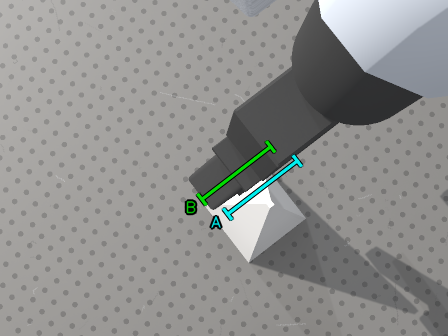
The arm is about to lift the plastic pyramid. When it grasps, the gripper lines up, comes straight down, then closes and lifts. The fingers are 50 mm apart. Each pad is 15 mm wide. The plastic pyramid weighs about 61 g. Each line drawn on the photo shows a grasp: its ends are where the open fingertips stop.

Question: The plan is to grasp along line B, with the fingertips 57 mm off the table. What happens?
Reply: The fingers miss it, and close on air.
